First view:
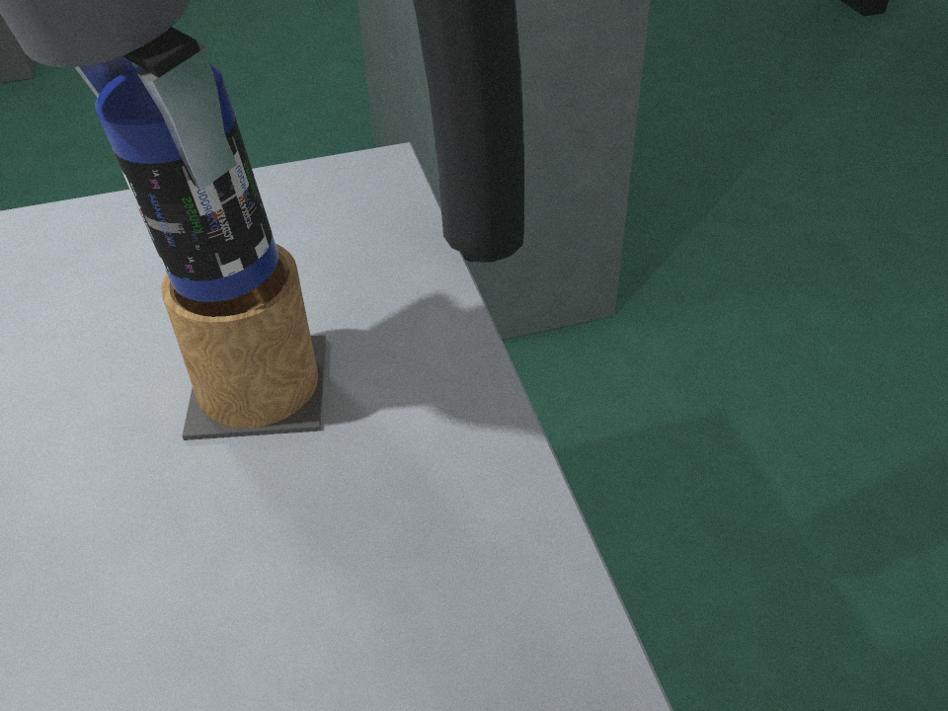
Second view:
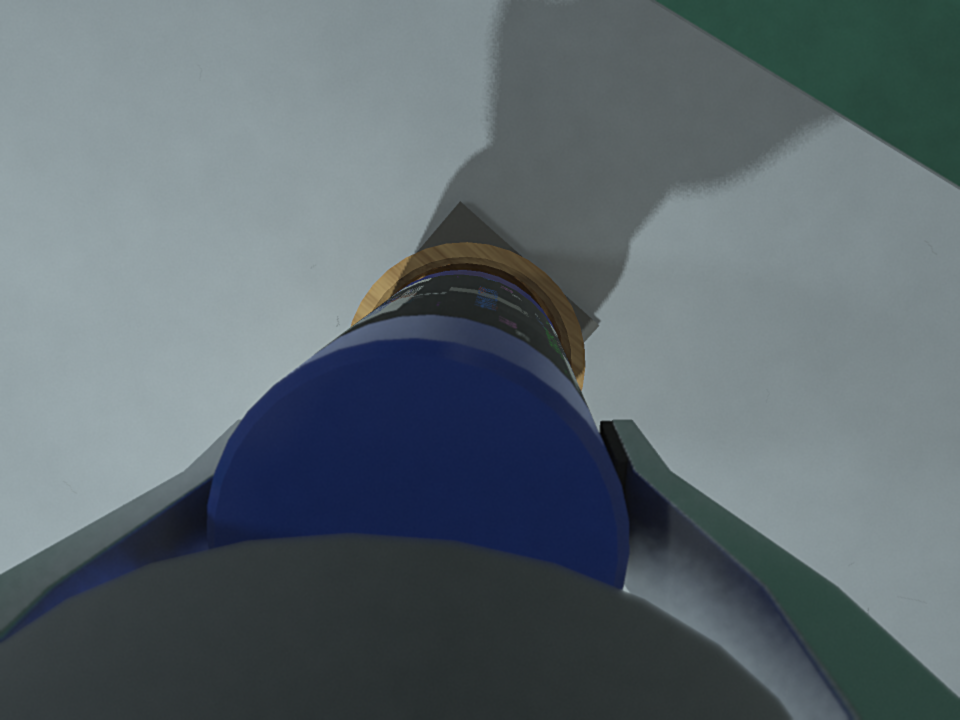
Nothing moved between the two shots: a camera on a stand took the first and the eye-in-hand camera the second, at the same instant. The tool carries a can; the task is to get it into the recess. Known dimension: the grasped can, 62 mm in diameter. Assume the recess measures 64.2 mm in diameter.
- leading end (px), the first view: (225, 267)
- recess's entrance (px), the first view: (229, 277)
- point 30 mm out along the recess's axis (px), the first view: (218, 235)
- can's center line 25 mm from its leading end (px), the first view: (212, 233)
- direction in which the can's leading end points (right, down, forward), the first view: [0.10, 0.70, 0.71]
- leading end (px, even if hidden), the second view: (462, 369)
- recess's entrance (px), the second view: (465, 364)
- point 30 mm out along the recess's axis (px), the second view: (463, 381)
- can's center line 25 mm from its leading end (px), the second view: (457, 390)
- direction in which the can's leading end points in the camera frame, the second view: [0.04, -0.22, 0.98]
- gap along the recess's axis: 7.1 mm
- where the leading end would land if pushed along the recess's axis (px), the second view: (463, 365)
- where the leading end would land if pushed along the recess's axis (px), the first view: (228, 277)
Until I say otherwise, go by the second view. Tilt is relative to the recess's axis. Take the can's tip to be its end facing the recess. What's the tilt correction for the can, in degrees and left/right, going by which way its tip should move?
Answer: 2° left
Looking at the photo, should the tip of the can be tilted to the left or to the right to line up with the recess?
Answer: To the left.
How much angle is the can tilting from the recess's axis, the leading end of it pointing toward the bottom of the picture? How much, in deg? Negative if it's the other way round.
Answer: -4
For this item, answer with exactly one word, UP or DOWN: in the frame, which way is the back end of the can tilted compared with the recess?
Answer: DOWN
